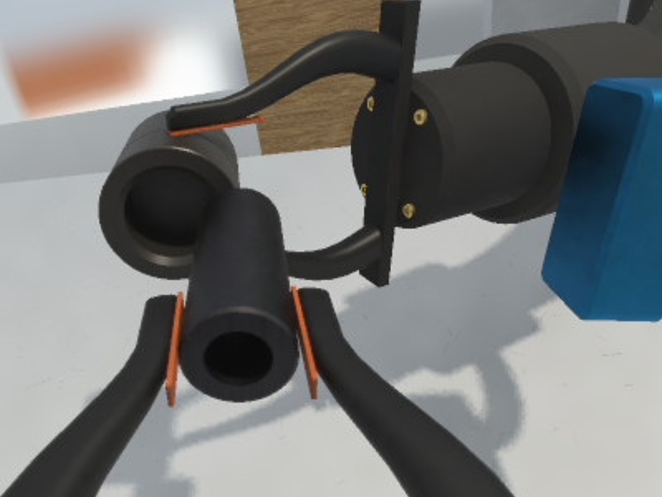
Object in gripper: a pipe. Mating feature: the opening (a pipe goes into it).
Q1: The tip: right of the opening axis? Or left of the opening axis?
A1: Right
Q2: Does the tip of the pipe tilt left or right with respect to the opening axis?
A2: Right
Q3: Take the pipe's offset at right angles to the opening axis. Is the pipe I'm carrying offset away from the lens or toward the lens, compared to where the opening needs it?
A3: It's offset toward the lens.
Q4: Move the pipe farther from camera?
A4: Yes
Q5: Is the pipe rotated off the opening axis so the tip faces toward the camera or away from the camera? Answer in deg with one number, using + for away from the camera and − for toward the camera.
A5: -1
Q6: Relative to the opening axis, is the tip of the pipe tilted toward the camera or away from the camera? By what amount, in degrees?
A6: 1° toward
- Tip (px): (239, 226)
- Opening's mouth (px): (170, 218)
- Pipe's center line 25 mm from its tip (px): (239, 270)
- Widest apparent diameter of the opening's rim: 96 px
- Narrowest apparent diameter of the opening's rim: 87 px
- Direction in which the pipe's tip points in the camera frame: [0.01, -0.52, 0.86]
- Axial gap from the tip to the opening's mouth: 8.2 mm
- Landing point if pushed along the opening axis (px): (239, 215)
